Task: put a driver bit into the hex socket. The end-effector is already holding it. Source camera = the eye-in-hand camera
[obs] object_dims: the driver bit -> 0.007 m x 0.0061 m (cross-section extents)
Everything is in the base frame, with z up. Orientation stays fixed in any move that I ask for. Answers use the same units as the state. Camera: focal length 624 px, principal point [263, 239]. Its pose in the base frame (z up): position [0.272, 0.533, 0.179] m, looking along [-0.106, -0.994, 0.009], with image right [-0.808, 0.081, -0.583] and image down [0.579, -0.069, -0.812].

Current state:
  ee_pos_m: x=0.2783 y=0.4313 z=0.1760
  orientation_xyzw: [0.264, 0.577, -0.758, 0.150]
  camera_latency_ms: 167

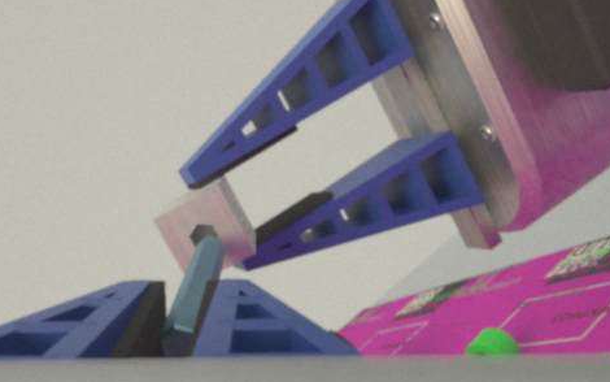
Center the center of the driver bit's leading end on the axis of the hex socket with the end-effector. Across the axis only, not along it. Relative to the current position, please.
x=0.0007 y=0.0003 z=0.0025
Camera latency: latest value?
167 ms
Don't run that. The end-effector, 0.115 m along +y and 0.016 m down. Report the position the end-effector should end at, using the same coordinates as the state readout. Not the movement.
x=0.2783 y=0.5463 z=0.1600
